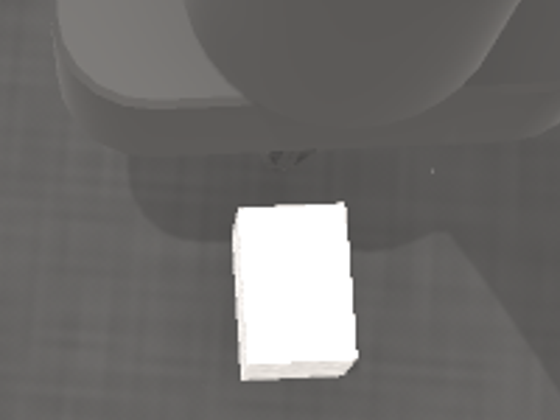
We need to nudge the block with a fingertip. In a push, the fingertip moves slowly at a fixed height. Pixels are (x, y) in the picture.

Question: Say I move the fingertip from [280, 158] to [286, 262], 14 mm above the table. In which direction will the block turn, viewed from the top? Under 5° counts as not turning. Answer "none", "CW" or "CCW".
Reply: none
